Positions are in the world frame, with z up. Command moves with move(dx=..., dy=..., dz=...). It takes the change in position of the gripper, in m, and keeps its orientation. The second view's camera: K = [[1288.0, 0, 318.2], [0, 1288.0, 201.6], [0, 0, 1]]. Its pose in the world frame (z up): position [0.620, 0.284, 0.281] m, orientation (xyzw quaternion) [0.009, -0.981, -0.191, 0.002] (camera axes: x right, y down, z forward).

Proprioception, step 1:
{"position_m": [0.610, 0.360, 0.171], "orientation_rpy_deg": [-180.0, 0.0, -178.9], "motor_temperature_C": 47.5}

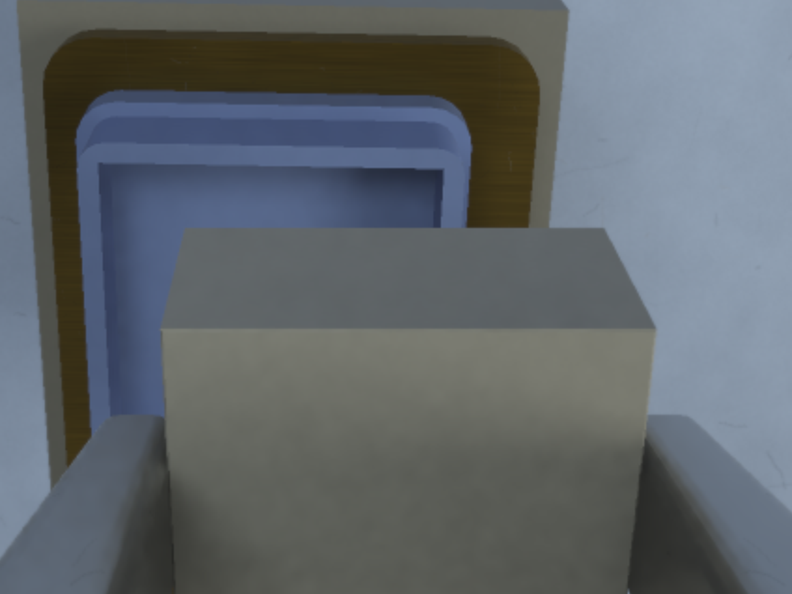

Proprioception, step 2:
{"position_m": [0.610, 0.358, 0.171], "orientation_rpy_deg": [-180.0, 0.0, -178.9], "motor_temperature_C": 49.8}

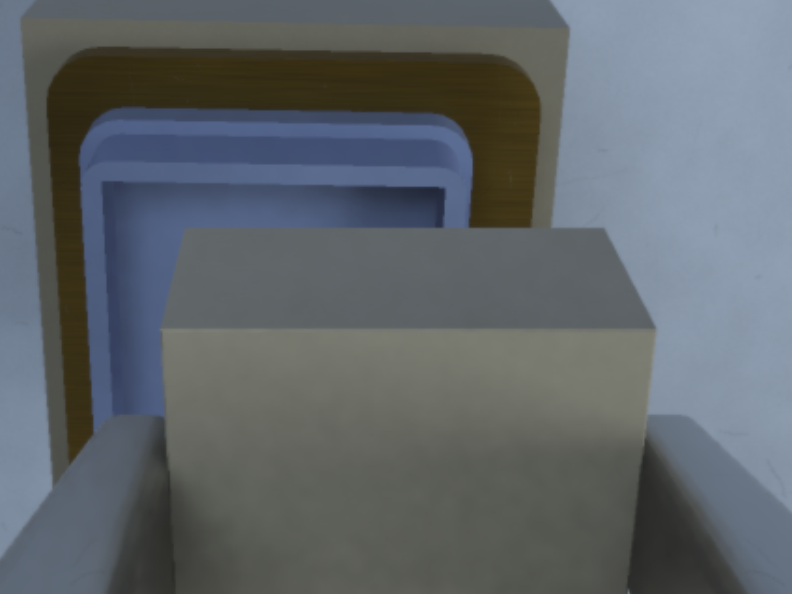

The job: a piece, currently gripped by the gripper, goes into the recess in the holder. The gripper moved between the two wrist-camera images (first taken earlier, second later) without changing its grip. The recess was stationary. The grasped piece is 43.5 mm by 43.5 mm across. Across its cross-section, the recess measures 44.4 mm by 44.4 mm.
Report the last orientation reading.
[-180.0, 0.0, -178.9]

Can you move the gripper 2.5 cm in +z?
move(dx=0.000, dy=0.000, dz=0.025)
